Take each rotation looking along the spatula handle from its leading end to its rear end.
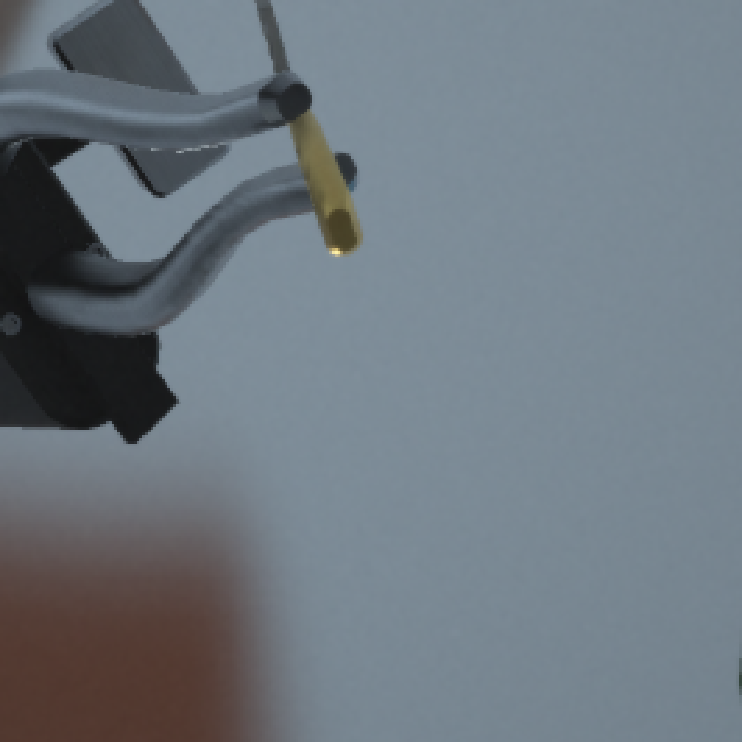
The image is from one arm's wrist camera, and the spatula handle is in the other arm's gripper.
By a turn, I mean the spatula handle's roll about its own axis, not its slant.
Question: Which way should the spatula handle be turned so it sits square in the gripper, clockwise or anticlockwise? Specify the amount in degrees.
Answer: anticlockwise, 16°

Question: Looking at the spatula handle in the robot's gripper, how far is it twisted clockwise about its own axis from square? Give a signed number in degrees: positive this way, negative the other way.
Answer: 16
